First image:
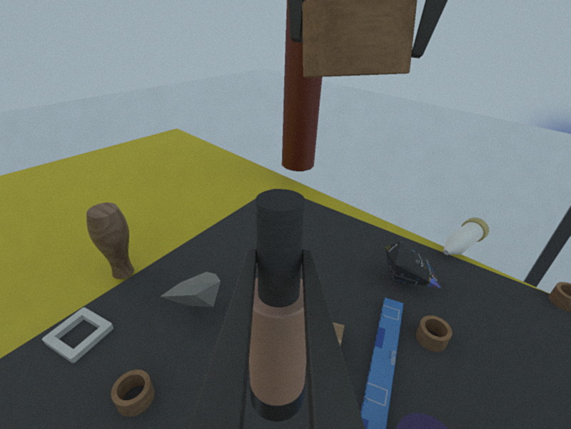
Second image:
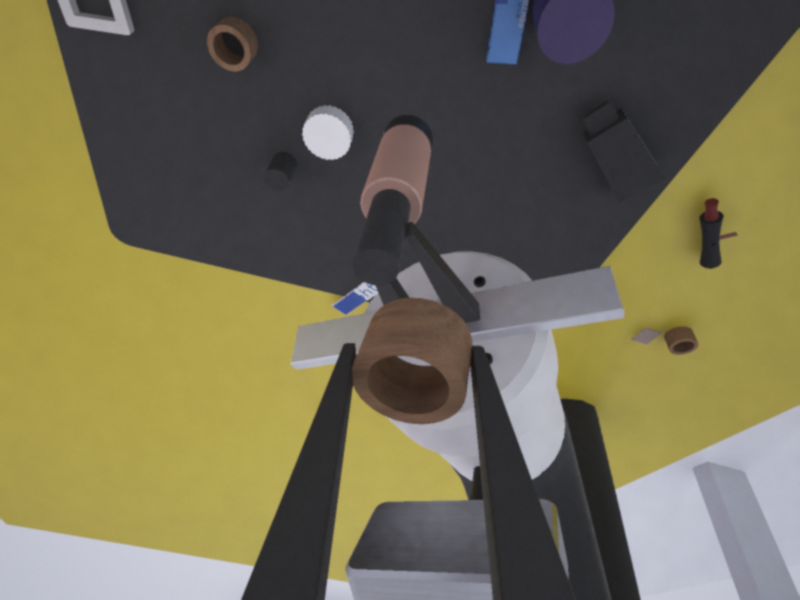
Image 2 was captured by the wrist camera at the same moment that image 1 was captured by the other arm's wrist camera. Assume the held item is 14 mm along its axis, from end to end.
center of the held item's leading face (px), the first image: [354, 75]
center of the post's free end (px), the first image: [280, 199]
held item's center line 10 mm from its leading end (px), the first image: [357, 23]
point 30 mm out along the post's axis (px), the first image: [282, 75]
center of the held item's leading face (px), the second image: [419, 338]
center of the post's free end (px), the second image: [375, 267]
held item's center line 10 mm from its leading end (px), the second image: [411, 372]
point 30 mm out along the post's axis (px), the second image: [354, 349]
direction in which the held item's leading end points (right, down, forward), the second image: [0.21, -0.60, 0.77]
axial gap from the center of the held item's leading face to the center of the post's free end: 30.3 mm
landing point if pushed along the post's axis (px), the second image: [429, 254]
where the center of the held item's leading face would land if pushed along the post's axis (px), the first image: [340, 199]

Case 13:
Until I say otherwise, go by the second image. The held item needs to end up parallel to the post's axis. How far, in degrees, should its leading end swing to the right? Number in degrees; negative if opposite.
-5.9

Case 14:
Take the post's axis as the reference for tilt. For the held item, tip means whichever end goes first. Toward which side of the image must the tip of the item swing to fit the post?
Left

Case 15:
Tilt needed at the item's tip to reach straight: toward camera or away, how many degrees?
Toward, 4.0°

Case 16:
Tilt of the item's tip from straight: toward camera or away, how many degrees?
Away, 4.0°

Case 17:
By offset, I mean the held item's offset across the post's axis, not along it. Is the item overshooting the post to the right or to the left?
right

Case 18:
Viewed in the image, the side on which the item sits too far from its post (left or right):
Right

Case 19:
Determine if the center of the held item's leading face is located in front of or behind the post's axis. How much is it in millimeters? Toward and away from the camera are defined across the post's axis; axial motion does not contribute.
8.0 mm in front

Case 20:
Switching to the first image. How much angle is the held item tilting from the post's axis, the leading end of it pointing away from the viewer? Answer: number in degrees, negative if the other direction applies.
-6.0

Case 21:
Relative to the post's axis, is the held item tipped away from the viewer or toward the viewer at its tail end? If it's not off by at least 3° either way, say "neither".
away
